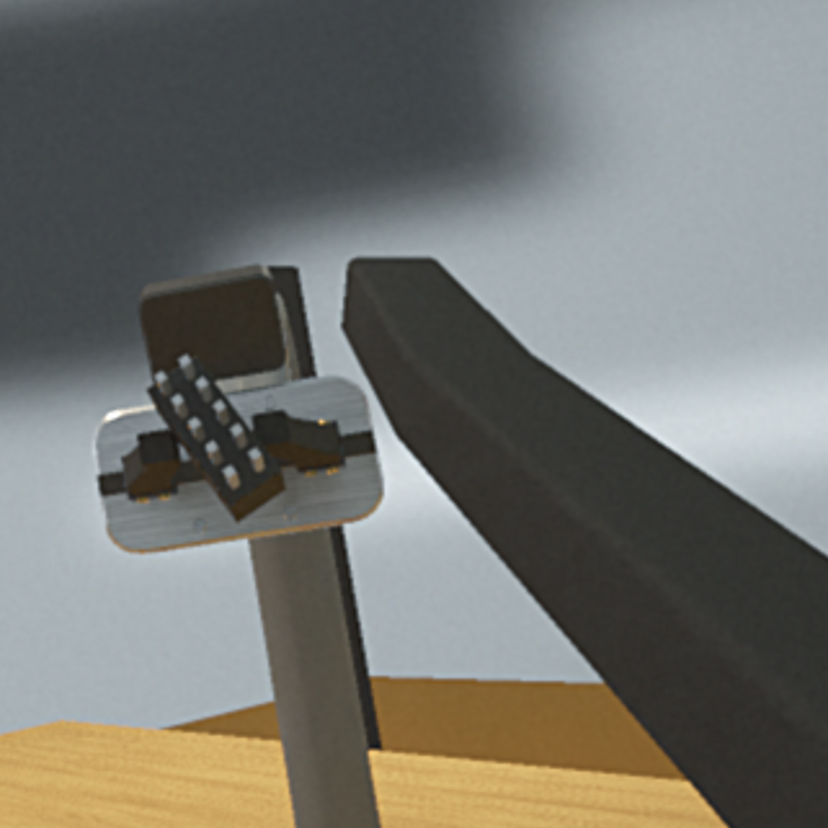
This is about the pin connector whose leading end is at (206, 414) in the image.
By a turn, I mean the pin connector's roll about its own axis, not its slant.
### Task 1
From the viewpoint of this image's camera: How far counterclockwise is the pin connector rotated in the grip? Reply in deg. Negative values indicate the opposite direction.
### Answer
26

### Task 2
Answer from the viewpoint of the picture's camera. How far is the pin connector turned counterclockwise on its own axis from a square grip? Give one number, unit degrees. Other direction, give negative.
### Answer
26

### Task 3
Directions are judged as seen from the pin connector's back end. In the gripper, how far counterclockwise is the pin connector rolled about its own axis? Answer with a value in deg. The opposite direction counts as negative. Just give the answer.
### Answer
-26
